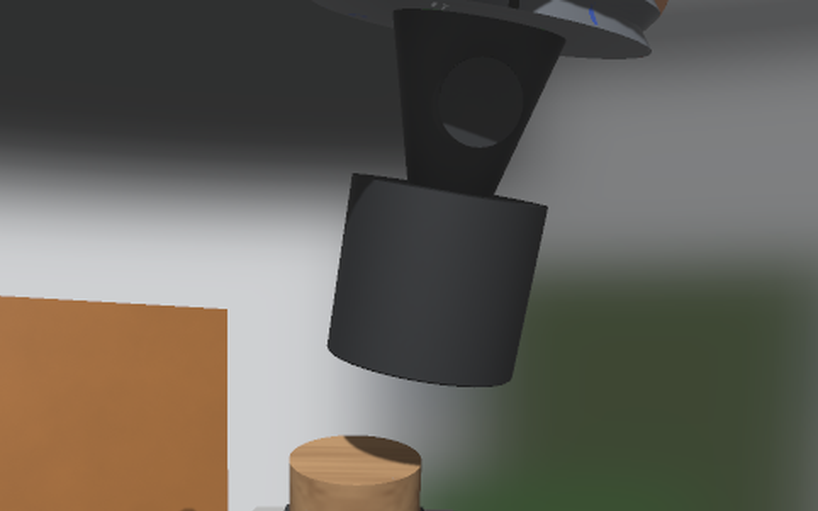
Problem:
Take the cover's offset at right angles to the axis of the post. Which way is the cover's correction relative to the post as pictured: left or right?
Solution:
Left
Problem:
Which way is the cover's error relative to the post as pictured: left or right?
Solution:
Right
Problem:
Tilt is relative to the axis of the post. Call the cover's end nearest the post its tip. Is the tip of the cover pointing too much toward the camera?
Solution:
Yes
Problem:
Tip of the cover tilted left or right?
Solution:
Left
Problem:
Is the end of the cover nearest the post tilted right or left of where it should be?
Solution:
left
